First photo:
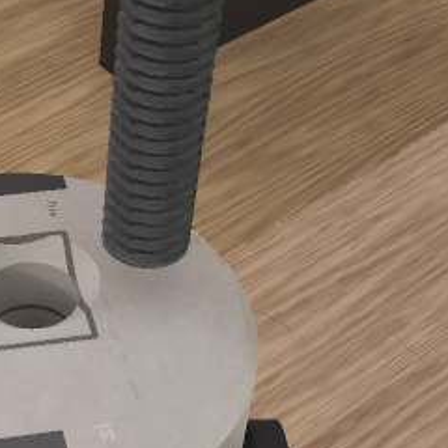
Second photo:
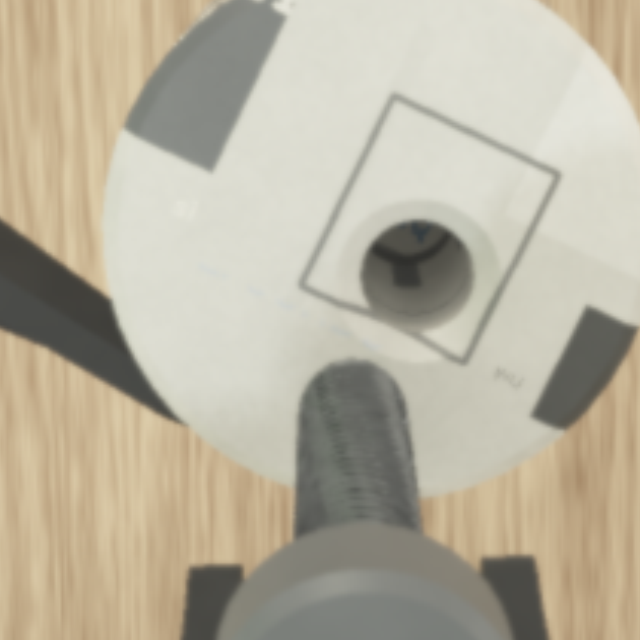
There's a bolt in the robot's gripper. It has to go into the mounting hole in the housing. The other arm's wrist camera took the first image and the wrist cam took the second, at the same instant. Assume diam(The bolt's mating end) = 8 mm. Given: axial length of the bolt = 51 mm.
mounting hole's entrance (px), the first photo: (31, 279)
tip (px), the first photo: (144, 241)
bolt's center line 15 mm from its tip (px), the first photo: (160, 100)
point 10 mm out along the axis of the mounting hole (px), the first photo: (33, 193)
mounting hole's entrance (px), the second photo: (418, 281)
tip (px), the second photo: (352, 409)
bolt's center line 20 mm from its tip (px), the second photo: (357, 503)
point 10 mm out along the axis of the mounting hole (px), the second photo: (424, 312)
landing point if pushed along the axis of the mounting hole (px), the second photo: (352, 395)
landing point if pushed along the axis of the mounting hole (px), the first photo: (142, 271)

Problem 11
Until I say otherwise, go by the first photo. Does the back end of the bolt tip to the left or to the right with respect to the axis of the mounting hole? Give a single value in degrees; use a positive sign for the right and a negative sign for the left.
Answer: 0.7

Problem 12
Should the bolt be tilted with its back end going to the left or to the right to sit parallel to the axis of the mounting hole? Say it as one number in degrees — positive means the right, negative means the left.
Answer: -0.7

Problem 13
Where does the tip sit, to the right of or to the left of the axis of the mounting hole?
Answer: right

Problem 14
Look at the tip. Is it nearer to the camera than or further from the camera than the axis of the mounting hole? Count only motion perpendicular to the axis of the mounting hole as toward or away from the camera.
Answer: further

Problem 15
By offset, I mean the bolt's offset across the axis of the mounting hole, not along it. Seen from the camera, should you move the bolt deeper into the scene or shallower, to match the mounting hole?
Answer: Shallower
